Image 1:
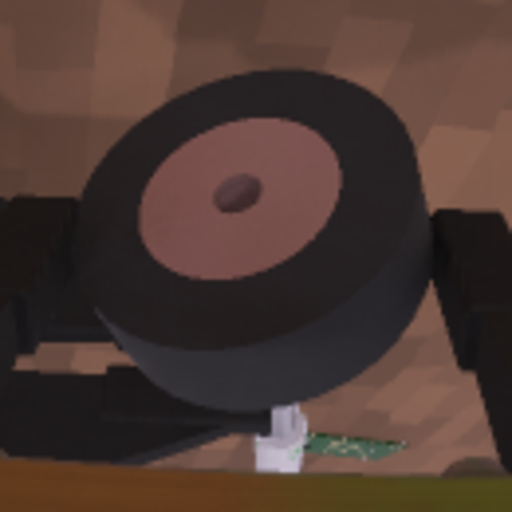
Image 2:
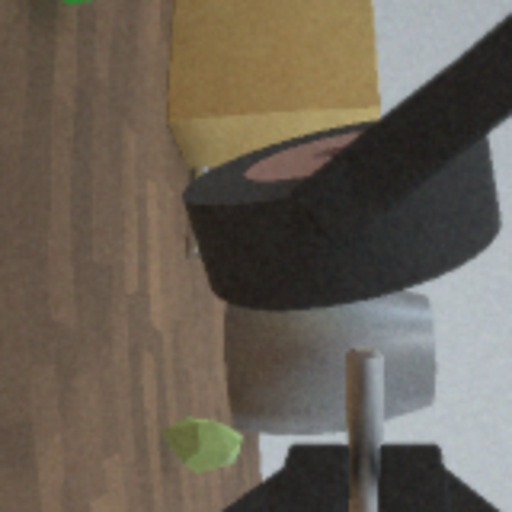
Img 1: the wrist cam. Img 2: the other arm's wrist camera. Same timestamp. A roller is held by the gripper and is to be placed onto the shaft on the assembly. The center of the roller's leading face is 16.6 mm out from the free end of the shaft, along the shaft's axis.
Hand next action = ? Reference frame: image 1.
Tilt the roller's rear end 16° right and 12° closer to the camera, pivoting on its leading end. Move the roller 3.0 mm right and 1.4 mm closer to the camera. Then push it straight on.
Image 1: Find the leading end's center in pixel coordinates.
[269, 266]
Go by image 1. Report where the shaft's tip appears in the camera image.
[287, 319]
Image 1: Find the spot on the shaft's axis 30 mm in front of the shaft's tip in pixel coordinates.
[293, 232]
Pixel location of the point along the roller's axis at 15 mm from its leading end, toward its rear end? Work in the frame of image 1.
[239, 197]
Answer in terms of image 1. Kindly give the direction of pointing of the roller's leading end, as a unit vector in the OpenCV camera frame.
[0.25, 0.61, 0.75]
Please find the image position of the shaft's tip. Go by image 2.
[364, 348]
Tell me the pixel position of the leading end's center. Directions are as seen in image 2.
[354, 248]
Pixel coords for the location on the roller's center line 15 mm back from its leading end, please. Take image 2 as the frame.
[333, 157]
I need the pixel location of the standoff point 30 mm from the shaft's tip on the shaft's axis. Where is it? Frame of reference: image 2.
[363, 164]
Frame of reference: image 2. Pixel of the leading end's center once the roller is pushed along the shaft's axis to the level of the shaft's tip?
[355, 351]
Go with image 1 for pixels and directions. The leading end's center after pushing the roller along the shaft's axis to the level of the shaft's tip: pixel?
[268, 310]
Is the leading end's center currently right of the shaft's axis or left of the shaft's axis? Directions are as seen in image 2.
left
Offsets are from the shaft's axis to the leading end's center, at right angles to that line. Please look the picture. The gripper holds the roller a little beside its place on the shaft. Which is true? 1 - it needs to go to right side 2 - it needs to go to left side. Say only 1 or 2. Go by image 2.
1
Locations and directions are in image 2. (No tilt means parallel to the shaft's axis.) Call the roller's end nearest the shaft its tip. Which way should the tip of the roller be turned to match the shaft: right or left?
Left
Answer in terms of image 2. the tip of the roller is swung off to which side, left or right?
right
